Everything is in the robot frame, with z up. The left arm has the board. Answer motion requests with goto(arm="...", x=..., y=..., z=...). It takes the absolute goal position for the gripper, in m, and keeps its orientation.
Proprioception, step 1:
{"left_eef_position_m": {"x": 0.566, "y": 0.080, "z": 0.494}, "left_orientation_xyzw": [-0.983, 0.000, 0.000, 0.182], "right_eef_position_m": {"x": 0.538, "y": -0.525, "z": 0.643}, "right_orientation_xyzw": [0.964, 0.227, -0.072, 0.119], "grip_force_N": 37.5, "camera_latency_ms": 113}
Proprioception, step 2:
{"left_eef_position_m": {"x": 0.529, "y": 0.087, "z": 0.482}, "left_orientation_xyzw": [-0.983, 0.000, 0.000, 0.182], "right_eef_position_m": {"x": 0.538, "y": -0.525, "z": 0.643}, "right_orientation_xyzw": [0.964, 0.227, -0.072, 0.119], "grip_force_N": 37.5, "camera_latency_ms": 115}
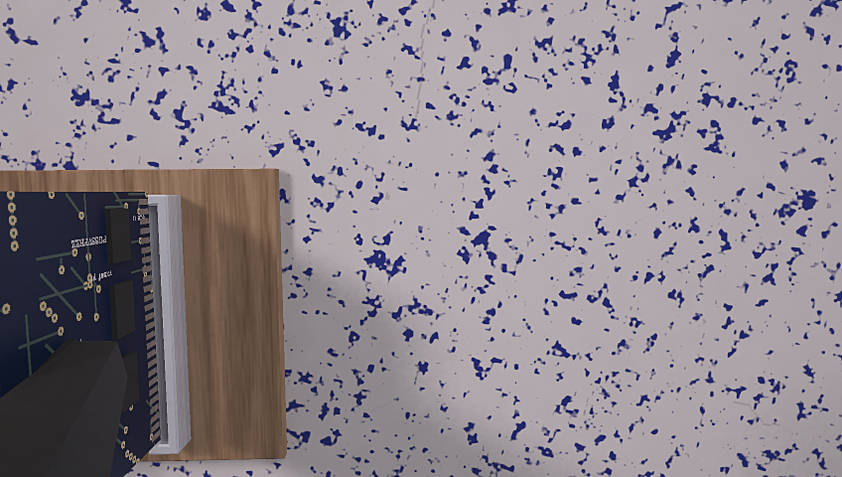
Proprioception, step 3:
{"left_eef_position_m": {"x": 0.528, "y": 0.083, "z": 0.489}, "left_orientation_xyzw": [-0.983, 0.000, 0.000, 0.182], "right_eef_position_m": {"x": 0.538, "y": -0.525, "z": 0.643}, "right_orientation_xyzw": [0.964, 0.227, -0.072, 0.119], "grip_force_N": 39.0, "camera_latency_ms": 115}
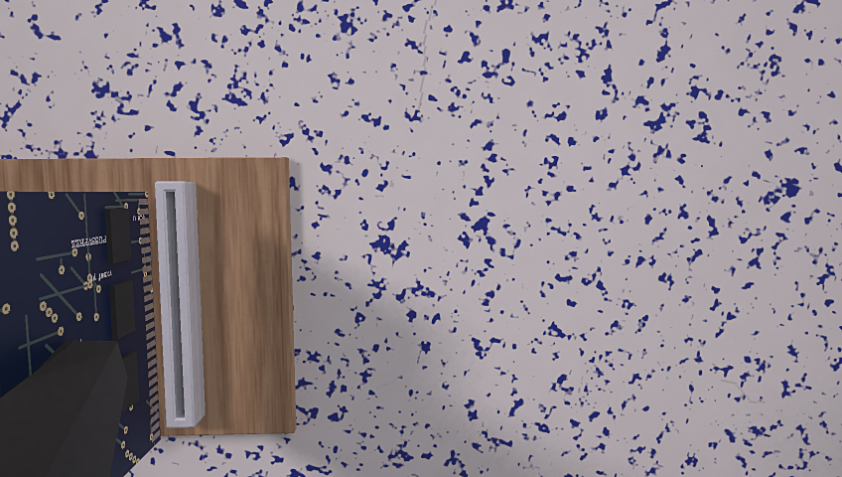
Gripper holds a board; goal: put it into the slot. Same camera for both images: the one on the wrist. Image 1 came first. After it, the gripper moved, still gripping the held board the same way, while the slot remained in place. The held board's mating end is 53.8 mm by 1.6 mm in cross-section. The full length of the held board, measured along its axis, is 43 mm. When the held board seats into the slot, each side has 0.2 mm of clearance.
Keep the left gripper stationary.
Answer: goto(arm="left", x=0.528, y=0.083, z=0.489)
